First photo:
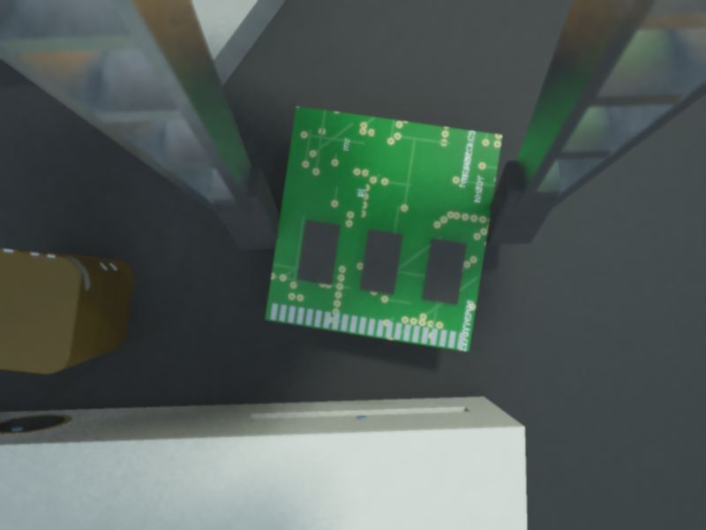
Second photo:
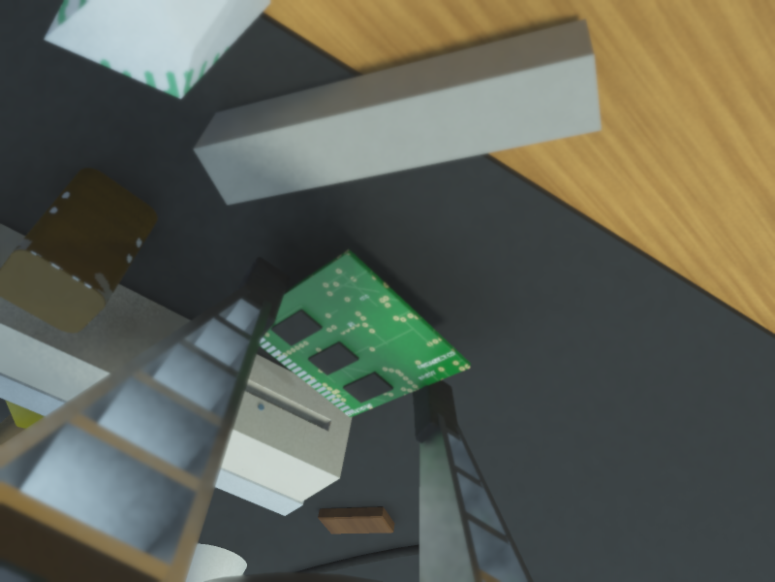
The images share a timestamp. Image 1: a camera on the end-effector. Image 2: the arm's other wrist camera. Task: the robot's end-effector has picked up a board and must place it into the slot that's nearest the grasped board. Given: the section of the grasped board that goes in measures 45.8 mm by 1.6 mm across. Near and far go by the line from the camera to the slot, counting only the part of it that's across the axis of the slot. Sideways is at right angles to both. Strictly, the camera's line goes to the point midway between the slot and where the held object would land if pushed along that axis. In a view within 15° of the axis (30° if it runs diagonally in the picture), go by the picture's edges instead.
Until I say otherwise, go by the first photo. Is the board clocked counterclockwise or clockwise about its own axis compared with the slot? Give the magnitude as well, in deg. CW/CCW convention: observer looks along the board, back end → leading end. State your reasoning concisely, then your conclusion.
Across its leading end, its midline runs from [267, 319] to [466, 351]
Matched to the slot, that would run from [265, 321] to [464, 349]
So it's rolled about 6° clockwise
Answer: 6 degrees clockwise

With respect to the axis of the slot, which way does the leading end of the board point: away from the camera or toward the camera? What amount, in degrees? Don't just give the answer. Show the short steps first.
Leading end at [366, 335]
30 mm back along its center line: [386, 202]
If it were straight, that would be at [363, 201]
The difference has a component of 0.6 px toward the camera
At about 0.58 px/mm, that's 0.6 / 0.58 = 1.0 mm
Its back end leans asin(1.0 / 30) = 2° that way, so its leading end points away from the camera
Answer: 2 degrees away

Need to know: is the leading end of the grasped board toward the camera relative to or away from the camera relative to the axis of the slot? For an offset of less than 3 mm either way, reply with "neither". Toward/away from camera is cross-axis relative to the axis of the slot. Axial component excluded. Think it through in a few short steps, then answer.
The first photo: leading end at [366, 335], slot at [360, 412]
The second photo: leading end at [296, 372], slot at [265, 394]
Let g be the gap along the axis, d the offset away from the first photo's camera, and s the offset to the right in the first photo
s ≈ 1.6 mm
In the first photo it looks 16.7 mm out along the axis: 0.97 g + 0.24 d = 16.7
In the second photo it looks 10.8 mm out along the axis: 0.59 g + 0.75 d + 0.29 s = 10.8
Solving: g = 17.1 mm, d = 0.3 mm
Answer: neither

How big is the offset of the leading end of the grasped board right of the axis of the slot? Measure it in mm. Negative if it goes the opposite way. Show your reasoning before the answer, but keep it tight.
Leading end at [366, 335], slot at [360, 412]
Gap along the axis ≈ 17.1 mm
Pushed straight in, it lands at [367, 412]
Its miss has a component of 7.0 px right
Scale that way ≈ 4.49 px/mm
Offset = 7.0 / 4.49 = 1.6 mm
Answer: +1.6

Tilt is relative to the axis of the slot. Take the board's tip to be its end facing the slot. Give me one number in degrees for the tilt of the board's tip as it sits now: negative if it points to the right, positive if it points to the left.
+10°

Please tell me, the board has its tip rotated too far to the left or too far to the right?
Too far to the left.
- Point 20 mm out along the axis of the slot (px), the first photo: [358, 322]
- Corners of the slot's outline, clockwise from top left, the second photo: [197, 354], [330, 420], [328, 430], [192, 365]
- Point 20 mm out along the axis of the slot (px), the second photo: [296, 366]
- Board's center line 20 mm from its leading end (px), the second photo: [339, 349]
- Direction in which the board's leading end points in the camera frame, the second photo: [-0.70, 0.39, 0.60]
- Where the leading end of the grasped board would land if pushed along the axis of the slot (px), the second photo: [269, 395]
